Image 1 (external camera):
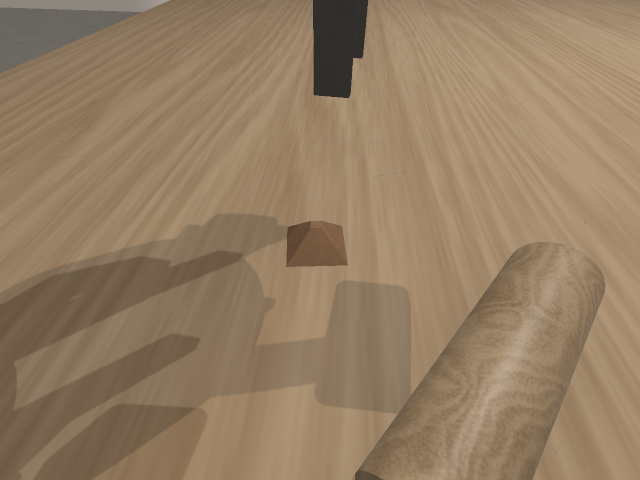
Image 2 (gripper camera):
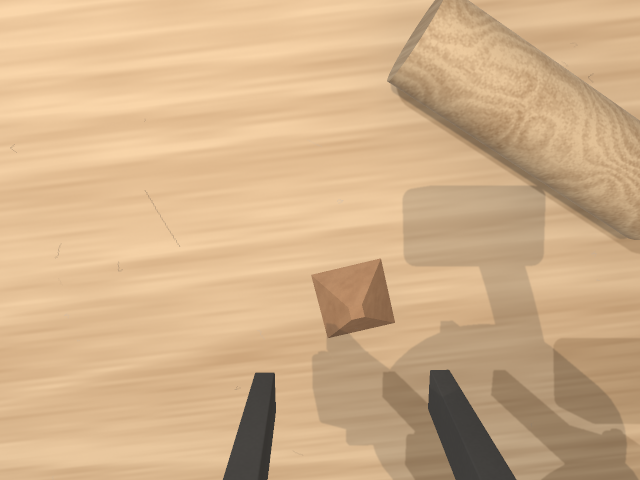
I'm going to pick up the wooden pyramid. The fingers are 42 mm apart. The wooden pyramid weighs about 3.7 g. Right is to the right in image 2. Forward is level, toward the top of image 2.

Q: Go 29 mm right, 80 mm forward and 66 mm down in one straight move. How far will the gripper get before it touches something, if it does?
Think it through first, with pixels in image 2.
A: Path of the gripper's tip: [352, 391] to [421, 94]
Height above the table: 88 mm to 22 mm
After 91 mm, a finger hits the wooden rod at [489, 112].
Answer: About 91 mm
